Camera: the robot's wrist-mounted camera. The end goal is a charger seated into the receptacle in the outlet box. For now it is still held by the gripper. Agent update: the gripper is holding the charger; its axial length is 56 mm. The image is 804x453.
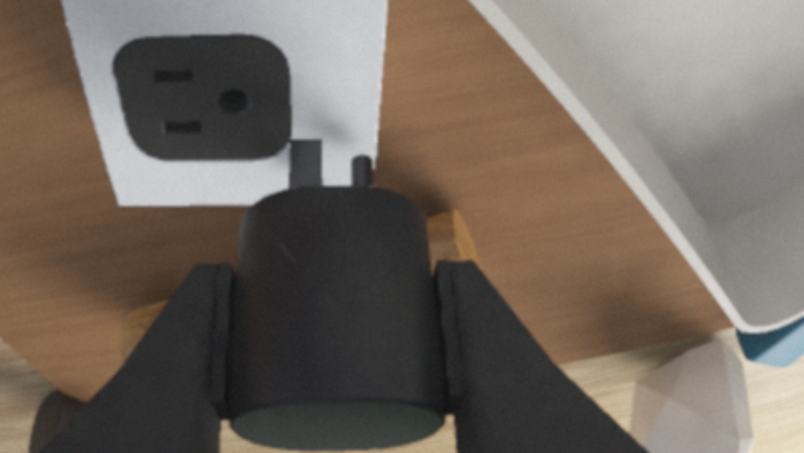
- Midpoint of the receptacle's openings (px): (203, 103)
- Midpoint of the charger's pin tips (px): (332, 160)
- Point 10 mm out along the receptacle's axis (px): (196, 137)
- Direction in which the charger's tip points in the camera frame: [-0.04, -0.82, 0.56]
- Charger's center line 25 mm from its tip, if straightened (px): (334, 258)
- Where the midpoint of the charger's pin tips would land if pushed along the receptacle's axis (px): (332, 151)

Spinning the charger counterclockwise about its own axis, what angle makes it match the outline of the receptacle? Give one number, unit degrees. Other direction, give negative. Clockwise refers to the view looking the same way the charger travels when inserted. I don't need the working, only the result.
-1.1

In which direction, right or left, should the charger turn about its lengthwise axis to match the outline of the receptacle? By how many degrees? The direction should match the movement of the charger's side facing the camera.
1.1° right

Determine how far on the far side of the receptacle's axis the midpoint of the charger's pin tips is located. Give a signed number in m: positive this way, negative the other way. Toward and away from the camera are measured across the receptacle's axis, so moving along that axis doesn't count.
0.0099

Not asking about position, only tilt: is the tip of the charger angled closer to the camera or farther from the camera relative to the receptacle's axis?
Closer

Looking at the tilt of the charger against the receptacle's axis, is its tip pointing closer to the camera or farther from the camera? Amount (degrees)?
6.7° closer
